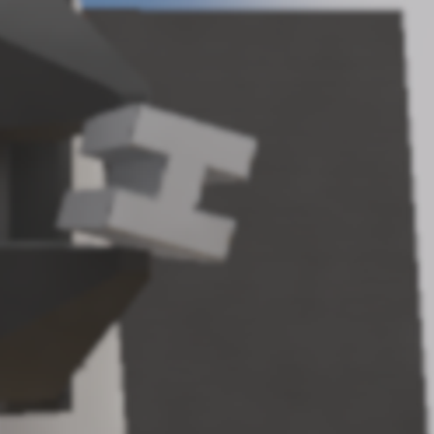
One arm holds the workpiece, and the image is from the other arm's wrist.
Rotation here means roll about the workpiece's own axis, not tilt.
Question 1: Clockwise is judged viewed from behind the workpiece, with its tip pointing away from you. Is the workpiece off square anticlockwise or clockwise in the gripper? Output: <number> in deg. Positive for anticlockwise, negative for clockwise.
16
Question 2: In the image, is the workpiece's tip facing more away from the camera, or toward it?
toward
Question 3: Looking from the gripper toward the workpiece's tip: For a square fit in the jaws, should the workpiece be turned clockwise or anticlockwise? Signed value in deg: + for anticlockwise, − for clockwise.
-16
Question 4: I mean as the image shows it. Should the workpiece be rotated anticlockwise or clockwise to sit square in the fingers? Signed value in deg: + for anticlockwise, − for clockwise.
16
